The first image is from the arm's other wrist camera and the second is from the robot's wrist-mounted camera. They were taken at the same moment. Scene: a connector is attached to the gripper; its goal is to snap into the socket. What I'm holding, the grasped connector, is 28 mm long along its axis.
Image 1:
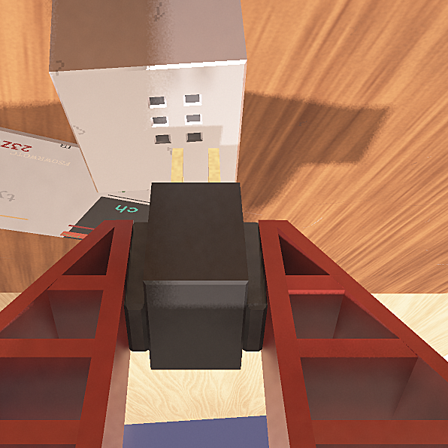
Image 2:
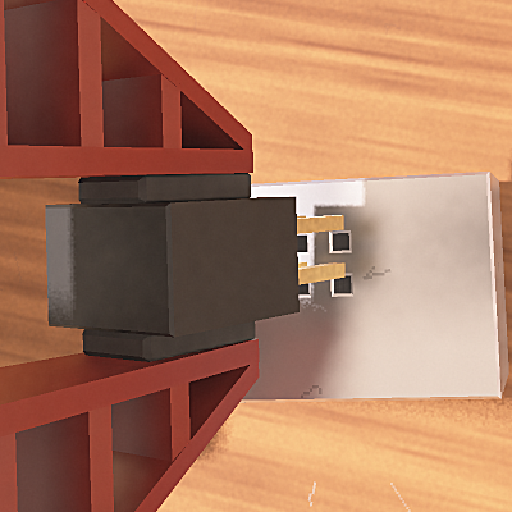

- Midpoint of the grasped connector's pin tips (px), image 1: (195, 180)
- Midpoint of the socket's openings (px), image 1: (176, 120)
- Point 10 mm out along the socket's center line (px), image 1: (179, 180)
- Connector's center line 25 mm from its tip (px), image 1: (195, 313)
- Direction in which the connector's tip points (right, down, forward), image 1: [0.00, -0.67, 0.74]
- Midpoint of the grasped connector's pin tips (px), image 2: (301, 245)
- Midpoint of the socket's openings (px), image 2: (299, 265)
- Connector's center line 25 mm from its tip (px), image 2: (126, 265)
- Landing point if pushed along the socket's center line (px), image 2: (319, 244)
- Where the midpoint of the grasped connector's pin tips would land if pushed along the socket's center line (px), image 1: (192, 128)
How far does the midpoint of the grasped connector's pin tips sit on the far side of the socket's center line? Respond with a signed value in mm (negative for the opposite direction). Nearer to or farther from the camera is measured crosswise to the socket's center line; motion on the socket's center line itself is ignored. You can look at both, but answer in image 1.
2.6
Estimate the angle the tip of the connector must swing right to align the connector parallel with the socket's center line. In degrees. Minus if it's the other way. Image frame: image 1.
-2.7
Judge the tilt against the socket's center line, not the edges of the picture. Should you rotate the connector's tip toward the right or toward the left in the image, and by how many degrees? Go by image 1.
Toward the left, 2.7°
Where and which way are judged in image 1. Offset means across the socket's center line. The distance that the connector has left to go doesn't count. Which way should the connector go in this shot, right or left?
It should go left.
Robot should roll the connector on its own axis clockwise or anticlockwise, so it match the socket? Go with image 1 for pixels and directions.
anticlockwise
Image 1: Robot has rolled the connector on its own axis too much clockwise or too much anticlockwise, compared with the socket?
clockwise
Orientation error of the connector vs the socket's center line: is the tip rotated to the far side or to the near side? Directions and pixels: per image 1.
Far side
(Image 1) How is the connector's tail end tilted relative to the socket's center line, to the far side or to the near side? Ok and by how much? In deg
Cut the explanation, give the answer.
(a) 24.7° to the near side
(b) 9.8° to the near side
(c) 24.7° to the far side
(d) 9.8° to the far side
a
